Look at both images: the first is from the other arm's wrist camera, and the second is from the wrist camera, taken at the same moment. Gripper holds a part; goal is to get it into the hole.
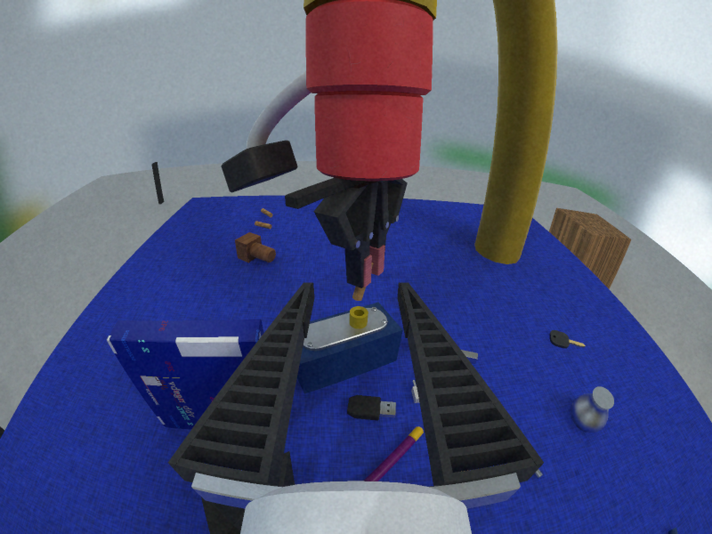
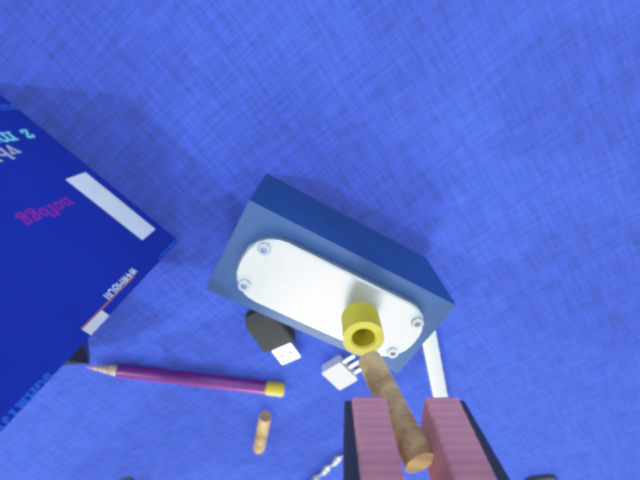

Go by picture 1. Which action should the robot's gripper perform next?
Tilt the part's rear end 12° left and 10° to the near side, pivoting on its tip. Move the part 2.2 mm right and 1.6 mm to the near side. Then guide it straight in.
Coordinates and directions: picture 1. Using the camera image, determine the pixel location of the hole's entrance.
[359, 312]
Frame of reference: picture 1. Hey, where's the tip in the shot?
[357, 298]
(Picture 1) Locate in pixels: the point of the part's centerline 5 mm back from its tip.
[358, 292]
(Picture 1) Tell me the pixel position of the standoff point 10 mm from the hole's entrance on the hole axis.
[359, 302]
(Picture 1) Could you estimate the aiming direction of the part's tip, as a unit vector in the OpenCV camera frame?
[-0.26, 0.89, 0.37]
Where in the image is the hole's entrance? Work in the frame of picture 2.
[363, 338]
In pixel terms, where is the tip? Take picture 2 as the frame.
[369, 359]
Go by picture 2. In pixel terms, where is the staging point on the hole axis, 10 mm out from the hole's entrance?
[367, 360]
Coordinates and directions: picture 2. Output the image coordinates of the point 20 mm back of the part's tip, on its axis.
[399, 421]
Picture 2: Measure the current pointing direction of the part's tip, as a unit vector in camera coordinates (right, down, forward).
[-0.26, -0.46, 0.85]
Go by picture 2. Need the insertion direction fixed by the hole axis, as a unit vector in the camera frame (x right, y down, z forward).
[0.00, -0.40, 0.92]
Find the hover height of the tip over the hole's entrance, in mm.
12.2
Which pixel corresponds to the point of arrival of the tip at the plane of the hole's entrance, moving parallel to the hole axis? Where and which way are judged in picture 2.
[364, 332]
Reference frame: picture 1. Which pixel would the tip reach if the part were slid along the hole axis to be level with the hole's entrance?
[356, 310]
